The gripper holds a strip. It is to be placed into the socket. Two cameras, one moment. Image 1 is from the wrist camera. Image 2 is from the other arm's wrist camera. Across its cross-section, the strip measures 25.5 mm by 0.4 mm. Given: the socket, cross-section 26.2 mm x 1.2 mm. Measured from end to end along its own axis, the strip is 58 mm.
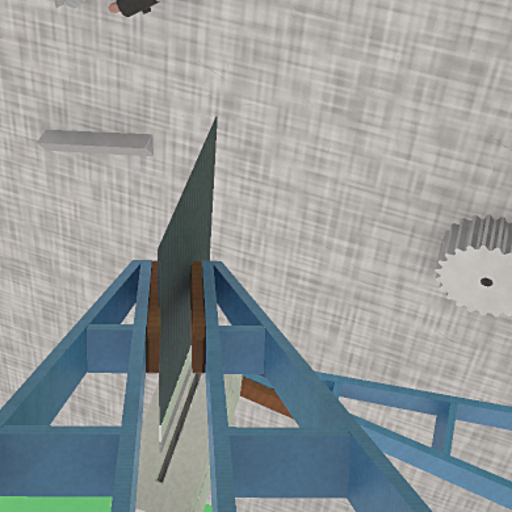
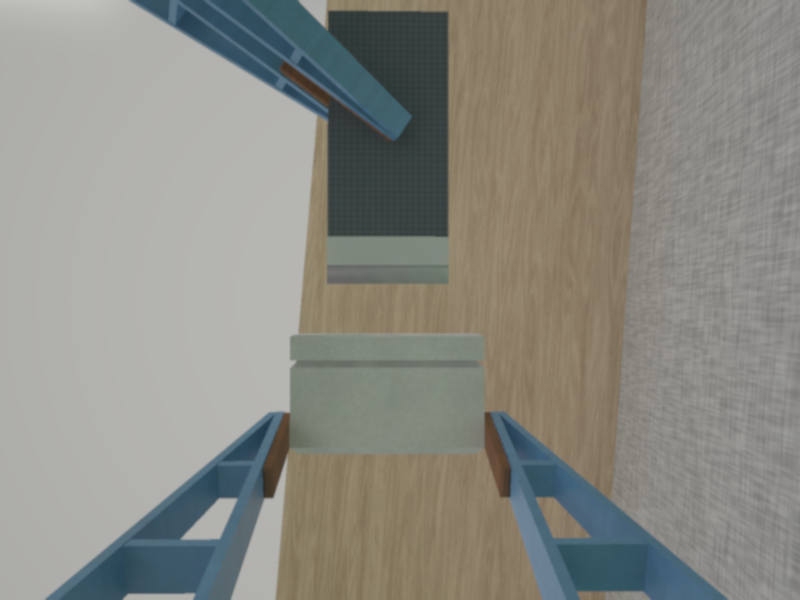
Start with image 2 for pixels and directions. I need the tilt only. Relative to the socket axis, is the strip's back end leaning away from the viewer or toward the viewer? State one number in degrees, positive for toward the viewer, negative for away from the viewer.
0
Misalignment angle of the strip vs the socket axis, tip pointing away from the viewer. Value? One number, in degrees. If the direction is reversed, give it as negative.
0
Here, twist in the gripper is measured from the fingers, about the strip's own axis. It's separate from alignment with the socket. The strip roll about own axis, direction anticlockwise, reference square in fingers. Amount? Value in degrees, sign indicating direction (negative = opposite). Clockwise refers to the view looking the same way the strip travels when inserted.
-18
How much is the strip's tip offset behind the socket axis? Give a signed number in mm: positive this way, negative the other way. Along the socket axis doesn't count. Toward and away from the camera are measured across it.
0.0
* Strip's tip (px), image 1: [183, 388]
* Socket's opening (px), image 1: [183, 416]
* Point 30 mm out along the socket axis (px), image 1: [185, 330]
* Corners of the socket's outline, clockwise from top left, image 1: [201, 357], [206, 358], [162, 482], [156, 480]
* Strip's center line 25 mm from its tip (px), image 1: [185, 311]
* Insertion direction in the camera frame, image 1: [-0.02, 0.70, 0.71]
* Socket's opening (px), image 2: [387, 334]
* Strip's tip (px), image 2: [387, 284]
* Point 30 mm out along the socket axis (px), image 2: [387, 192]
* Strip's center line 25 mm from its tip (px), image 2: [388, 165]
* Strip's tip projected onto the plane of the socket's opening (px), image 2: [387, 334]
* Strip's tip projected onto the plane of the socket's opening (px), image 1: [183, 416]
